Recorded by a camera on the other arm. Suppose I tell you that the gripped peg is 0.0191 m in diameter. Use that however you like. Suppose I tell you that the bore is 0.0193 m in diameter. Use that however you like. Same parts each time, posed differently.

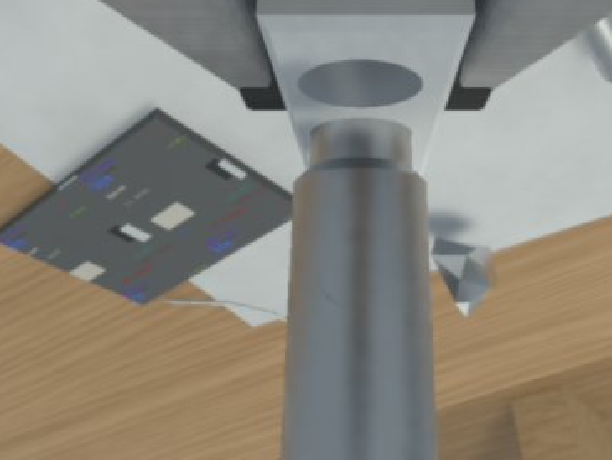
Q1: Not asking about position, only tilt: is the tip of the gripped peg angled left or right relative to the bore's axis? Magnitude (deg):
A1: 0°

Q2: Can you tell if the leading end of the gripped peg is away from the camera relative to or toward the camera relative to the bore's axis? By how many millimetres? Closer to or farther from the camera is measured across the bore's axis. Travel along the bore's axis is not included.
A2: 0.0 mm

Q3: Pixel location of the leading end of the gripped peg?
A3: x=360, y=171

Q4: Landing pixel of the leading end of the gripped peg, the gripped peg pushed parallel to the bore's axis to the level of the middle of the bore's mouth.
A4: x=360, y=86

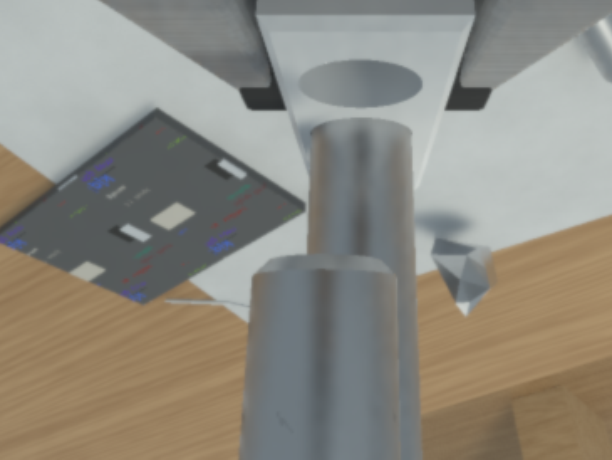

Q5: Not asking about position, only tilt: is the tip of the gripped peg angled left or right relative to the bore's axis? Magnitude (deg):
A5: 0°

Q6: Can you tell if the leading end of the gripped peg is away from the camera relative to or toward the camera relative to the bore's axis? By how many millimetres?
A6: 1.9 mm toward

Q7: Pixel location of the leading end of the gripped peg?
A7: x=325, y=261

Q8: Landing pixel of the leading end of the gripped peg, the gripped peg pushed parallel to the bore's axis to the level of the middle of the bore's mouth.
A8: x=330, y=80

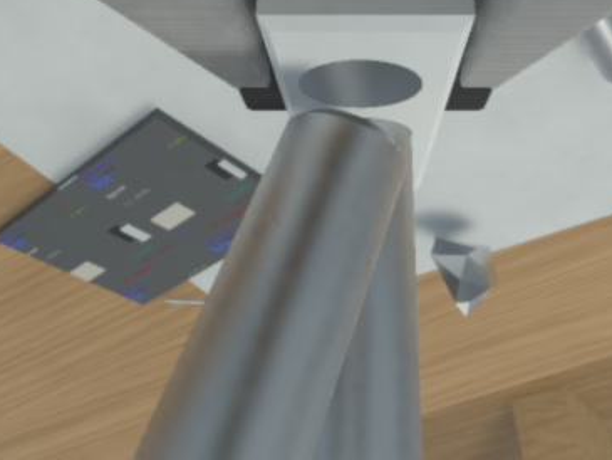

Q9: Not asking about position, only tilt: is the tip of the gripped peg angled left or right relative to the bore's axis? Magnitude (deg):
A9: 19° right

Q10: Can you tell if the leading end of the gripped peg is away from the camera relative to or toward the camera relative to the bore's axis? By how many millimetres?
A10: 1.0 mm away

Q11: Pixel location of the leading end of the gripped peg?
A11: x=350, y=136

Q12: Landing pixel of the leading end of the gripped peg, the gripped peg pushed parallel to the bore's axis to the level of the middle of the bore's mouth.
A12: x=351, y=88

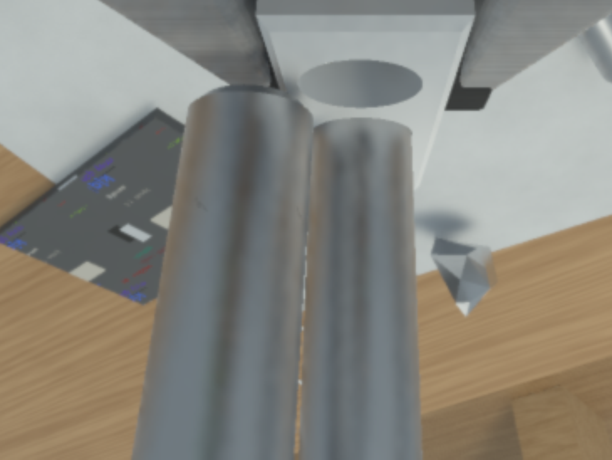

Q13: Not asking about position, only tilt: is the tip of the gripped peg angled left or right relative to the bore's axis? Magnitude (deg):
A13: 1° right

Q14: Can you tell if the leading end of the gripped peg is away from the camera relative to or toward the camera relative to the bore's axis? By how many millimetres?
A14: 3.0 mm away

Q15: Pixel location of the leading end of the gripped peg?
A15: x=253, y=105

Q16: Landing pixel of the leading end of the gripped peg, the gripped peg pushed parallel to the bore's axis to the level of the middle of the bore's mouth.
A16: x=254, y=89

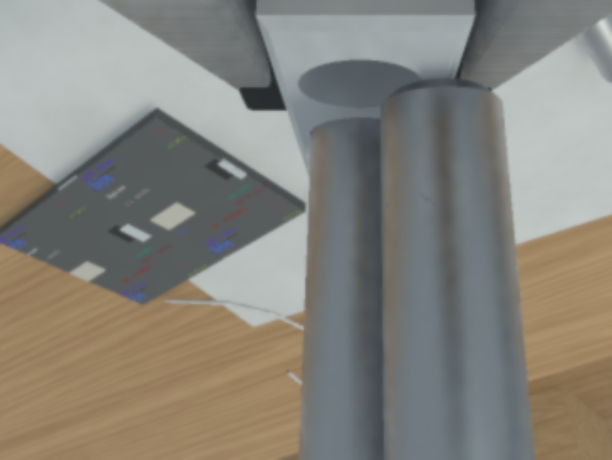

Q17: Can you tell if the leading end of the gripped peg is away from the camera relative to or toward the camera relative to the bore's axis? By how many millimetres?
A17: 3.4 mm away

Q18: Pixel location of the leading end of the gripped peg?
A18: x=440, y=95

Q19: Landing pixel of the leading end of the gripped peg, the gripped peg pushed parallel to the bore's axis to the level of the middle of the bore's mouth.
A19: x=440, y=92

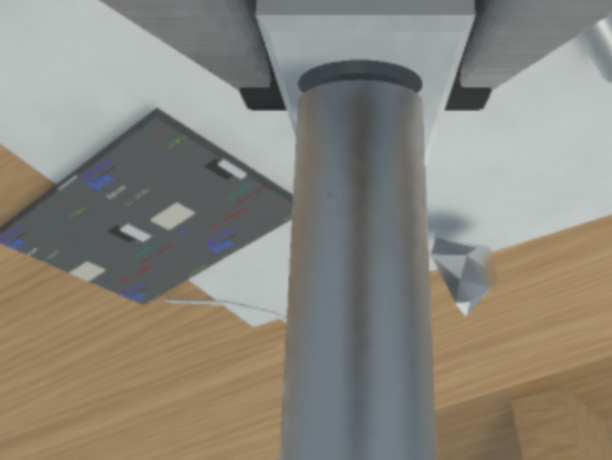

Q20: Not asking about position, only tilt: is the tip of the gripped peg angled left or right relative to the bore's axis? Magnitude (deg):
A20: 0°

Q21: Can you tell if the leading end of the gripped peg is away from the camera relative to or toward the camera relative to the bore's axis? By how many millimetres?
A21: 0.0 mm

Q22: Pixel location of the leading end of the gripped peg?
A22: x=360, y=92

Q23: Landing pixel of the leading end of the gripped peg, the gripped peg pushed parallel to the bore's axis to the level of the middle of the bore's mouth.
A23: x=360, y=86

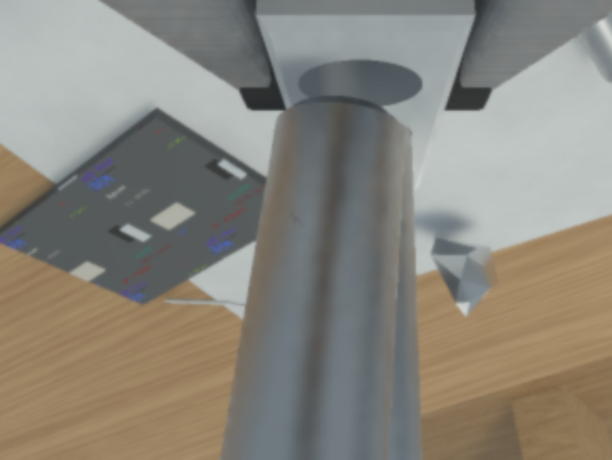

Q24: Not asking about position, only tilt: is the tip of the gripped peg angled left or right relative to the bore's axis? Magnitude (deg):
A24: 5° right

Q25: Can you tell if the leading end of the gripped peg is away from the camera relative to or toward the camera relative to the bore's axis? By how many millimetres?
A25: 1.6 mm toward

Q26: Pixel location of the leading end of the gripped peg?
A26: x=342, y=117

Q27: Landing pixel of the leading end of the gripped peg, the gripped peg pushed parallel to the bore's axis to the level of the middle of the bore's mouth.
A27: x=342, y=81

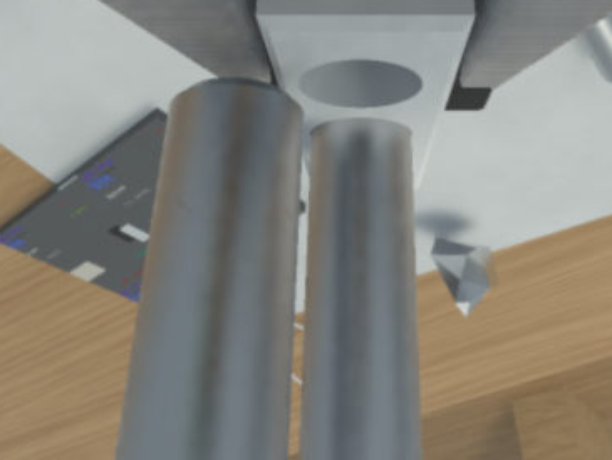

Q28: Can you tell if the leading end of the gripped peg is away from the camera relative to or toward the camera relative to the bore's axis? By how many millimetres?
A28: 2.1 mm toward

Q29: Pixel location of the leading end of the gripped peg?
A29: x=239, y=99

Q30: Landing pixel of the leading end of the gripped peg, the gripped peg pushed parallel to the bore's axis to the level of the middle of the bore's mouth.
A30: x=241, y=75
